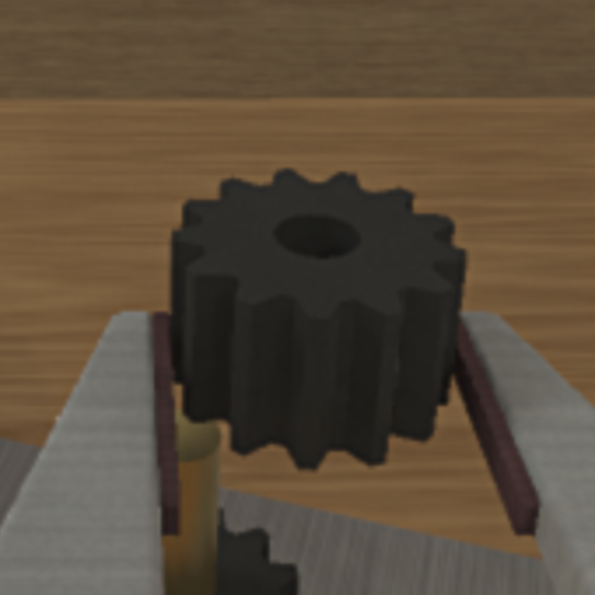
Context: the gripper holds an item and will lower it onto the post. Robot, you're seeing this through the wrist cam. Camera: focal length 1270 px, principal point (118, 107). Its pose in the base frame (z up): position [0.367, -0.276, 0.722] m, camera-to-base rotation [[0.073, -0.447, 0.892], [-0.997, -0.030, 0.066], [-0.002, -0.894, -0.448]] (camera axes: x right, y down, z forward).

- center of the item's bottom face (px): (306, 378)
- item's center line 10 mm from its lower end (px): (312, 302)
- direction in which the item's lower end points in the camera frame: [0.00, 0.91, 0.42]
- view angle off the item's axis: 54 deg
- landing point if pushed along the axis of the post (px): (302, 434)
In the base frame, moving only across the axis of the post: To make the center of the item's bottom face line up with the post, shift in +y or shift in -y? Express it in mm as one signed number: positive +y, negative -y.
13.5
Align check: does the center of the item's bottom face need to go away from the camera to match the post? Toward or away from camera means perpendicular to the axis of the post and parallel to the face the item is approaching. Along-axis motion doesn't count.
no
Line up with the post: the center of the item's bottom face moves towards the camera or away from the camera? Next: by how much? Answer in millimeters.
1.7 mm towards
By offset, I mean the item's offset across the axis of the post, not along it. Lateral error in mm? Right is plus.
13.4 mm
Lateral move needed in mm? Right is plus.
-13.4 mm
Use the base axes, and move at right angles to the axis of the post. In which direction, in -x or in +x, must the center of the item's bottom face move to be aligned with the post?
-x
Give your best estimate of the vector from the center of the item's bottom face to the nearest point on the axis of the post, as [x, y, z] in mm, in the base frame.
[-1.1, 13.5, 0.0]
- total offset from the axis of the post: 13.6 mm
